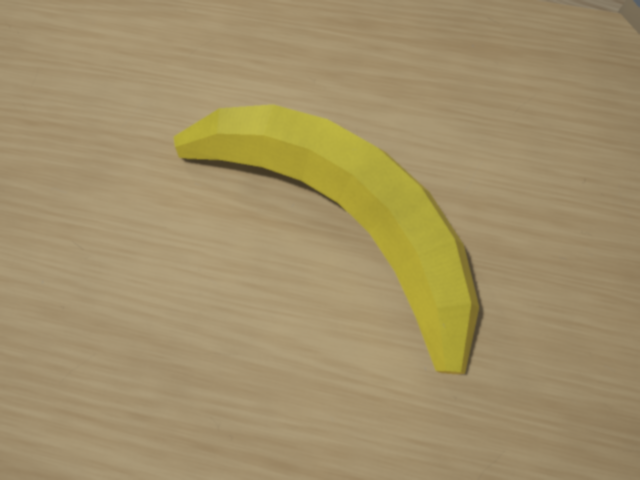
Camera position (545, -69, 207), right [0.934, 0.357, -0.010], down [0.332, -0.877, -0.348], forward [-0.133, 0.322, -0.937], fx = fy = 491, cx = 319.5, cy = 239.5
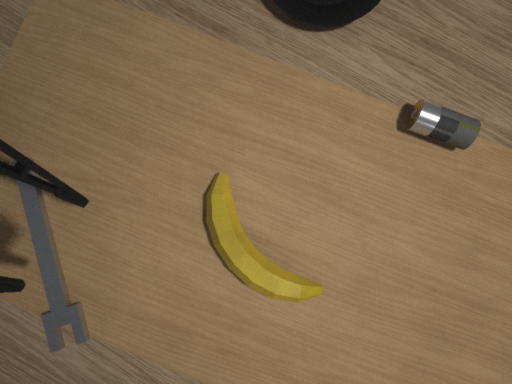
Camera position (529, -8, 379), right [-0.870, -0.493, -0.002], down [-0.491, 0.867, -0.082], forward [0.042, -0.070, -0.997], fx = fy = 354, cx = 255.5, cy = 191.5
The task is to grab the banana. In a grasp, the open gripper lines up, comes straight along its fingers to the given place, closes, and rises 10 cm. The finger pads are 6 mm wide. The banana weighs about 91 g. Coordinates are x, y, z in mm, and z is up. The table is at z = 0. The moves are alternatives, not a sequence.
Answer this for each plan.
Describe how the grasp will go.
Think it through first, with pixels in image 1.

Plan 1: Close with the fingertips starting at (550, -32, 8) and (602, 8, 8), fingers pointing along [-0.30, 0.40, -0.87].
Open fingertips: (369, 335) and (518, 291)
Their height above the table: 8 mm
Way in: clear.
The fingers overlap it by 14 mm from their tips.
Width at the pads: 25 mm
Once gripped, the pads press on it about 5° from head-on.
Weight: about 91 g
Center of mass: (348, 193)
The pads can hold that.
Answer: It's held firmly, and lifts cleanly.

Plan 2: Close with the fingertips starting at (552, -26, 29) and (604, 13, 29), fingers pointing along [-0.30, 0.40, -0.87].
Open fingertips: (384, 313) and (546, 265)
Their height above the table: 29 mm
Way in: clear.
Between the pads: nothing. They close 5 mm short of it.
Answer: The fingers miss it, and close on air.
